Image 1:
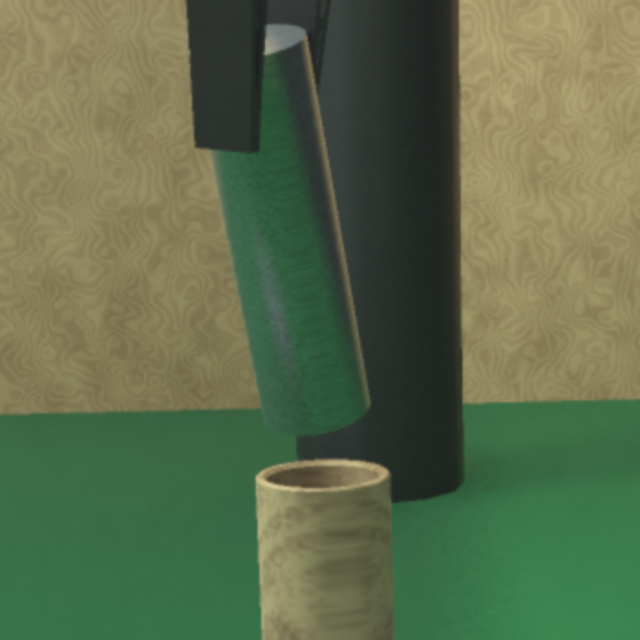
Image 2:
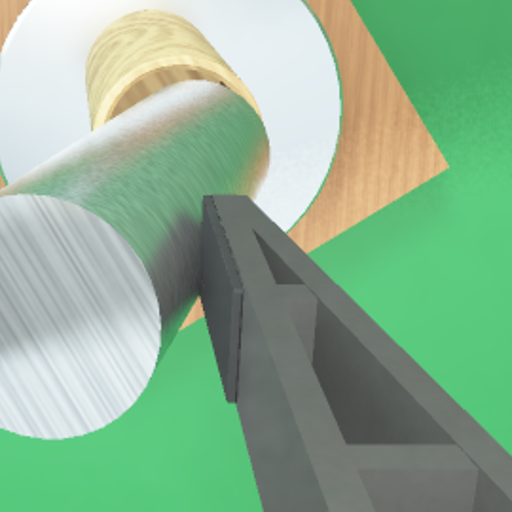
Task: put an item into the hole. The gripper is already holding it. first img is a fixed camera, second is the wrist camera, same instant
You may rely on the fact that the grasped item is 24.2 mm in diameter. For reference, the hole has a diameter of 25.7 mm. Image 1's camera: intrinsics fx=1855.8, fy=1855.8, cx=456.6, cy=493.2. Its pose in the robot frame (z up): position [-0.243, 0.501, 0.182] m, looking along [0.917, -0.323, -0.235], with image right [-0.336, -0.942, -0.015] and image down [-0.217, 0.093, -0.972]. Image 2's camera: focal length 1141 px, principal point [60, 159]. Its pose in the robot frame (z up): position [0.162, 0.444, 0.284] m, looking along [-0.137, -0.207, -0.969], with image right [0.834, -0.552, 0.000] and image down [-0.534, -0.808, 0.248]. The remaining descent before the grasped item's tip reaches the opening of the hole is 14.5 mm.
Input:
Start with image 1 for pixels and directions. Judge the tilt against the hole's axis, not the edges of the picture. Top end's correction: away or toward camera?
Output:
away

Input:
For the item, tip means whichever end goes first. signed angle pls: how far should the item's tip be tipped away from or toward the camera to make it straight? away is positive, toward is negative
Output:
-15.3°

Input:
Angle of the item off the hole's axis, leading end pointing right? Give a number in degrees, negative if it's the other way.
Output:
7.9

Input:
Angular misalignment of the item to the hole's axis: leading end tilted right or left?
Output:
right

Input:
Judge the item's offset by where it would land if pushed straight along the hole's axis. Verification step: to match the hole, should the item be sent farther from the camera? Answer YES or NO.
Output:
NO

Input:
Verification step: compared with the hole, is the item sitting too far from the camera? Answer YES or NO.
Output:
YES
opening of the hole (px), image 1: [323, 474]
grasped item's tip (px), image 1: [317, 410]
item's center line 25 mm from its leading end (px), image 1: [297, 308]
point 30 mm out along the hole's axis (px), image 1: [318, 342]
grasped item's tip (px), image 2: [195, 153]
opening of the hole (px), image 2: [178, 141]
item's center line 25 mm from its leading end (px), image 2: [164, 185]
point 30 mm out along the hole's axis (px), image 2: [198, 187]
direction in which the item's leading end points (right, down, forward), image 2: [0.29, -0.19, 0.94]
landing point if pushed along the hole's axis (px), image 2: [186, 133]
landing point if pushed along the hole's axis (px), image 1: [319, 472]

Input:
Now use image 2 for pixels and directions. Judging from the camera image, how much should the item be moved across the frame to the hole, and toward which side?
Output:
1.3 mm toward the left

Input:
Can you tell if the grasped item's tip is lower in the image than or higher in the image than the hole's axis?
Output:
higher

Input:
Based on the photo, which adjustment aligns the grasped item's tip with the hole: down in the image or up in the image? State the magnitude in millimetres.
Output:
1.4 mm down
